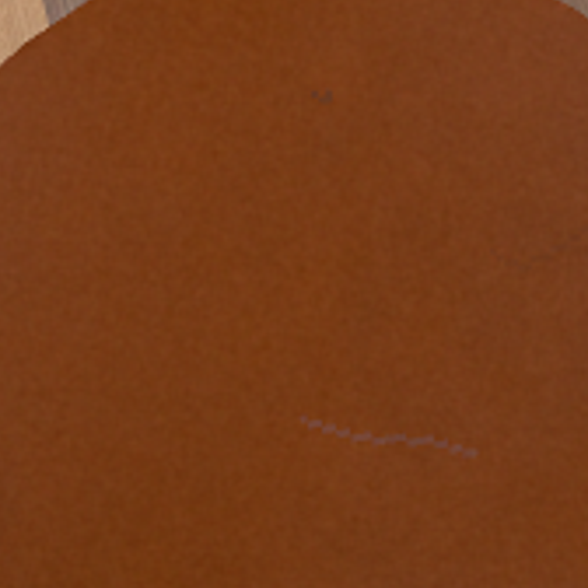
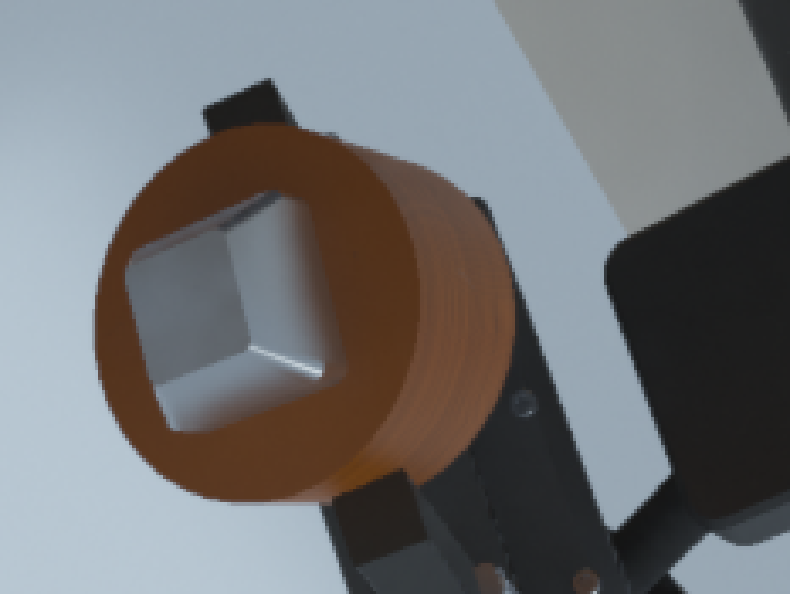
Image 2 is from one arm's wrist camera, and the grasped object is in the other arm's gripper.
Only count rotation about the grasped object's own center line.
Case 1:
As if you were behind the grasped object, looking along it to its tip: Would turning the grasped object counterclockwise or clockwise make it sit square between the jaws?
clockwise
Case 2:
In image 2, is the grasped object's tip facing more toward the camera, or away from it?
toward
